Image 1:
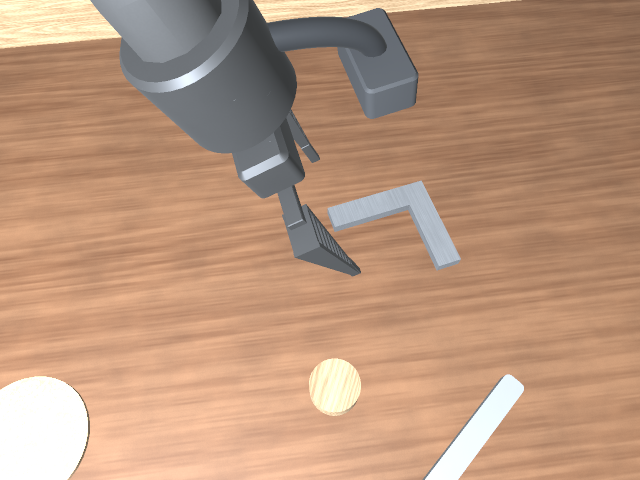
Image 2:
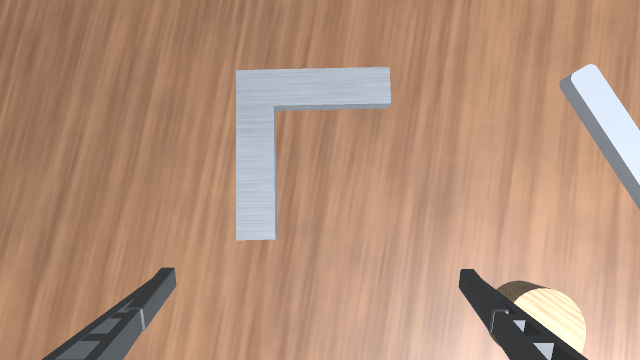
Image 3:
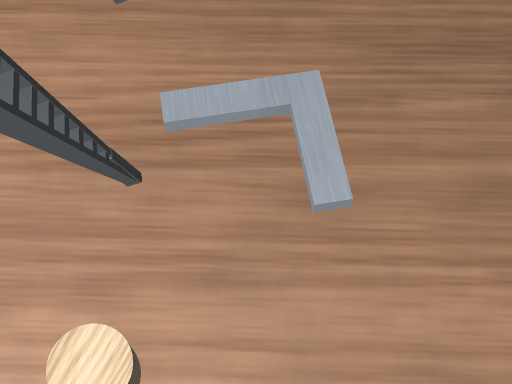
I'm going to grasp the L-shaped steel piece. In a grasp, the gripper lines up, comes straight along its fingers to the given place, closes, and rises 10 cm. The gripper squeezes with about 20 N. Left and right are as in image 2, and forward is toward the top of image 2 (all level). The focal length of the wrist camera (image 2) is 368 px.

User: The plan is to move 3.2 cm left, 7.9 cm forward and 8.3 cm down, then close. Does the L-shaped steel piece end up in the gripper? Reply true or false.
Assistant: true

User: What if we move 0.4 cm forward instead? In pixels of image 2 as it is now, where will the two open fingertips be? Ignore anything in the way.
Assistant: (176, 264) and (458, 266)

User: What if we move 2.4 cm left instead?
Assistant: (113, 275) and (396, 276)
